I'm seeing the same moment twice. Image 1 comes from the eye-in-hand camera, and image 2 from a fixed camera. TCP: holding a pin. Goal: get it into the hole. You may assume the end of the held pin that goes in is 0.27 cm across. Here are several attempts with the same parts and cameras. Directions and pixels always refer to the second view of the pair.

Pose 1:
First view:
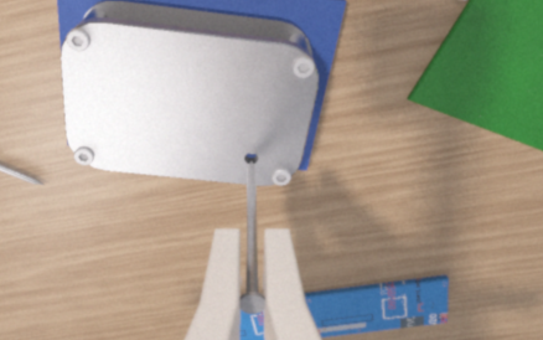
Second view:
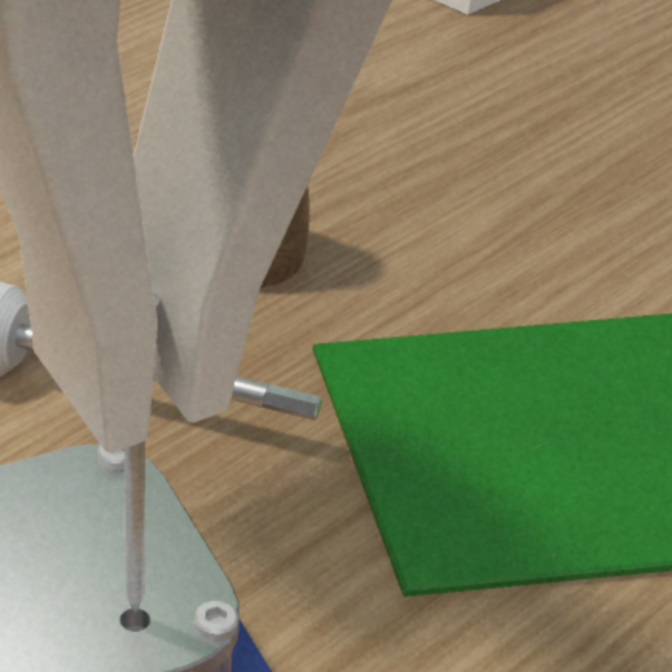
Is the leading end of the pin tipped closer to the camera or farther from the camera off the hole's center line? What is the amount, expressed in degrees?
0°
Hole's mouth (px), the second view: (135, 619)
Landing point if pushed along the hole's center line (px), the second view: (135, 619)

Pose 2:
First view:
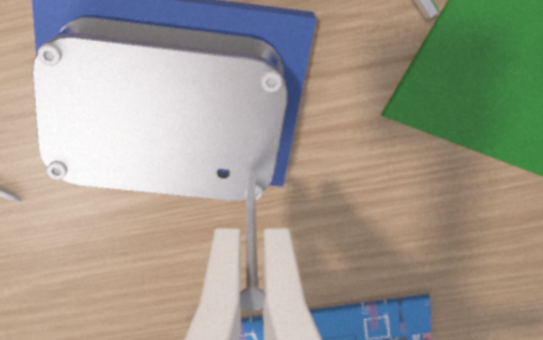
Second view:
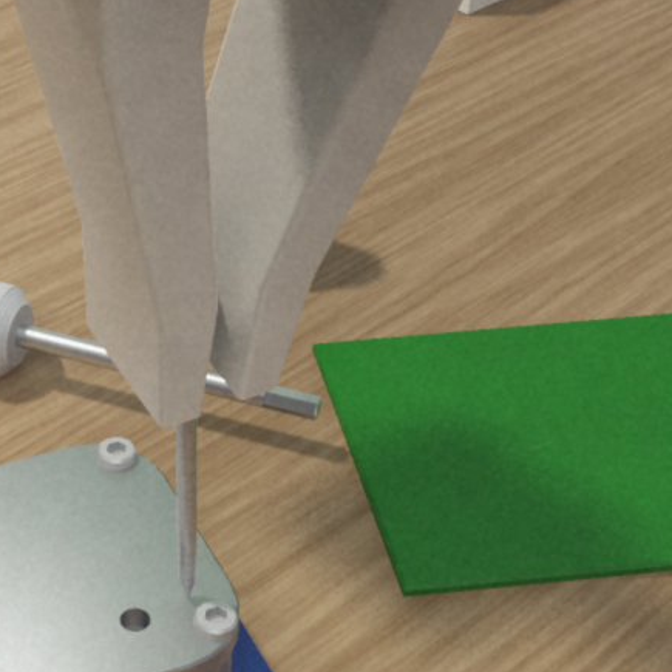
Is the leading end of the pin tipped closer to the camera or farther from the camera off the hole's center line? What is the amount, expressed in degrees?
Closer, 3°
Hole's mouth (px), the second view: (135, 619)
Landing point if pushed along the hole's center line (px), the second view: (187, 598)

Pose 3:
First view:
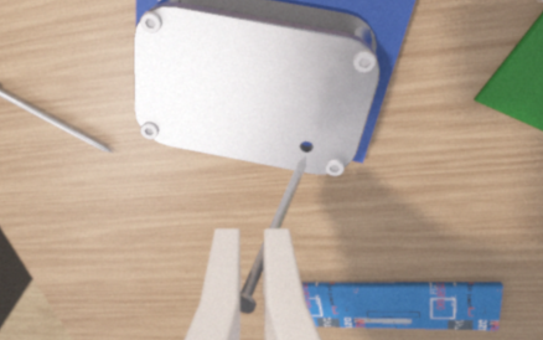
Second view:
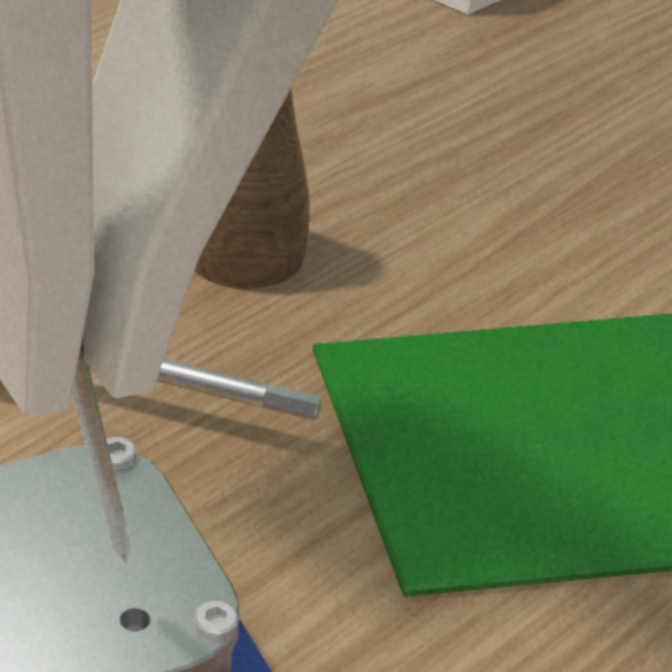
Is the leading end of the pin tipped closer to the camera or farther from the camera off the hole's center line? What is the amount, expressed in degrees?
Farther, 8°
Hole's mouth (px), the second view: (135, 619)
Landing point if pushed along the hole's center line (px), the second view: (126, 606)

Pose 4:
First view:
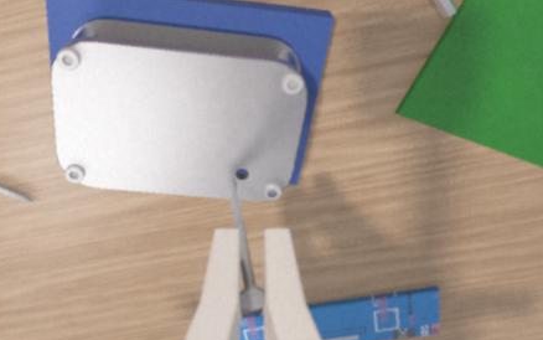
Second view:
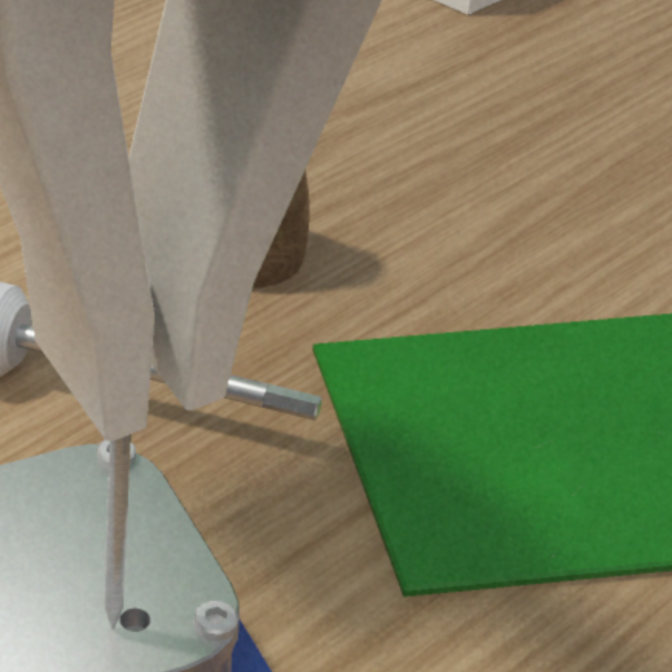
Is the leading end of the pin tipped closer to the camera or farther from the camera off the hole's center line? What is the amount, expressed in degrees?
Closer, 7°
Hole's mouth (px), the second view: (135, 619)
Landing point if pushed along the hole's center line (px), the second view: (112, 629)

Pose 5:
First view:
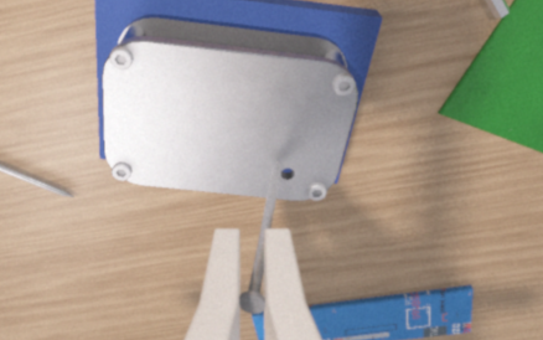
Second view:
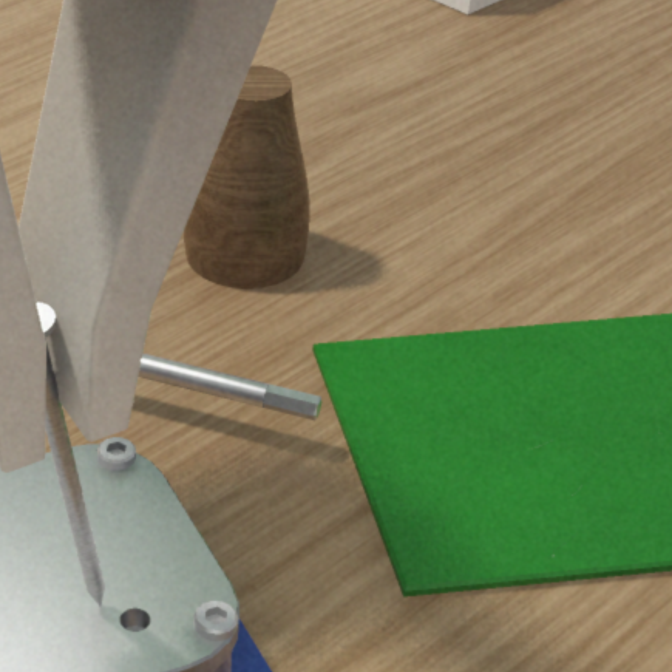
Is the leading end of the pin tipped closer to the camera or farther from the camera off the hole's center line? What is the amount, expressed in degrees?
Farther, 4°
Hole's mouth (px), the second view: (135, 619)
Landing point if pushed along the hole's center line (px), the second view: (100, 606)

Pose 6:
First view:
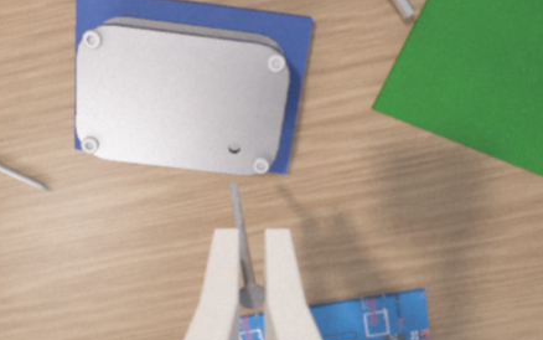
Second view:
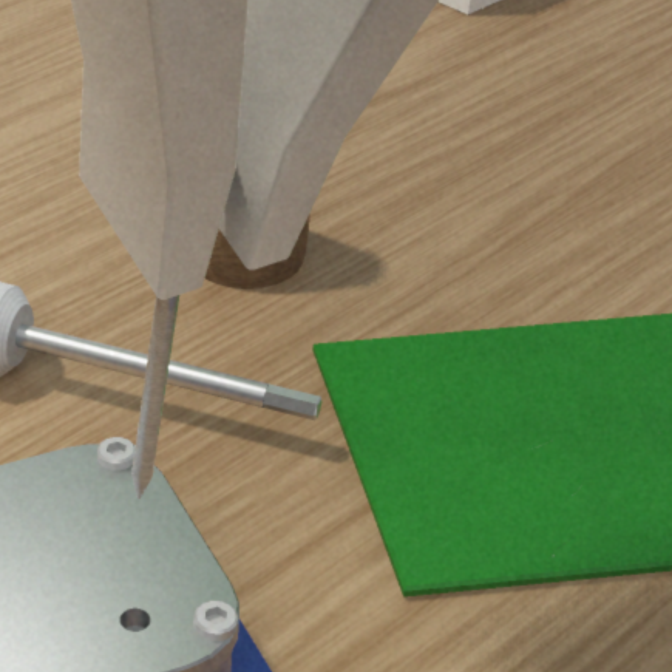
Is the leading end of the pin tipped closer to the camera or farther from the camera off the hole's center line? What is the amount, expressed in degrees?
Closer, 2°
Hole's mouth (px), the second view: (135, 619)
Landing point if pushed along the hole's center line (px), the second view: (138, 624)
